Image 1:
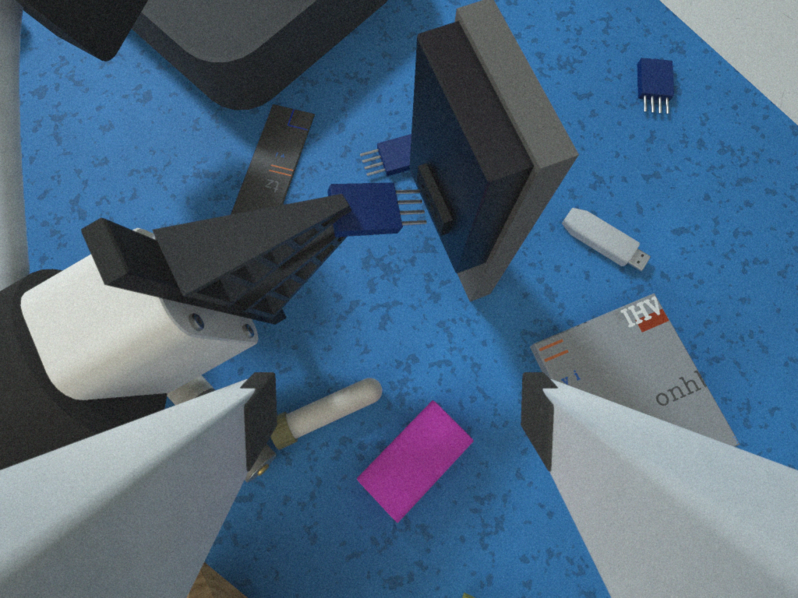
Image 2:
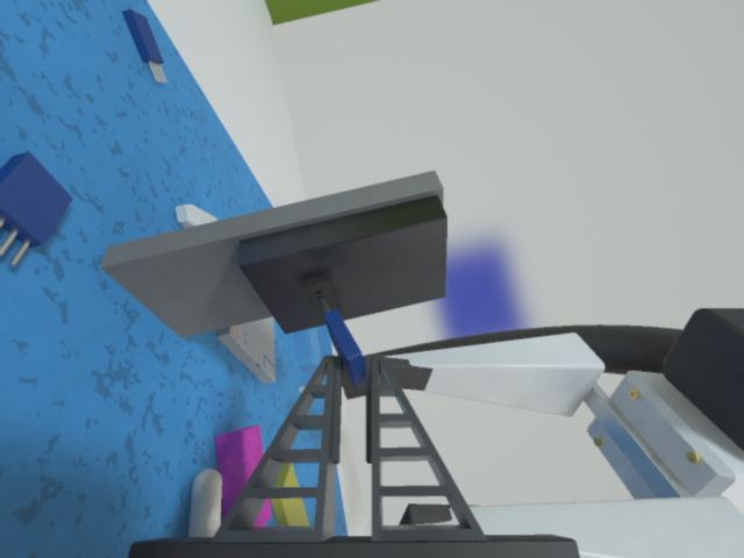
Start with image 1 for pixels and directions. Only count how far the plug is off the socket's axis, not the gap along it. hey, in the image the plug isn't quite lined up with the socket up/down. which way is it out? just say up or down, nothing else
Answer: down
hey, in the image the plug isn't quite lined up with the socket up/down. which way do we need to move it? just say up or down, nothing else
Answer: up
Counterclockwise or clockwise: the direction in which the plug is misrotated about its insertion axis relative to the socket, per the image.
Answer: clockwise
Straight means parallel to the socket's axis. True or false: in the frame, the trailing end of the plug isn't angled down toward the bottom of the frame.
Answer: True
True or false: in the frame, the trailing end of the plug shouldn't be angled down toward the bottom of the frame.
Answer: False
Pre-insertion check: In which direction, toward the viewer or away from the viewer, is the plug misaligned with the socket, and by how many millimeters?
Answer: Toward the viewer, 0.8 mm
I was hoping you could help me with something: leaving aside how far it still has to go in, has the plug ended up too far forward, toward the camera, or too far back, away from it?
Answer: forward
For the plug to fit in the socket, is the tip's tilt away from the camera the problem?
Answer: Yes
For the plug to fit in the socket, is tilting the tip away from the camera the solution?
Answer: No
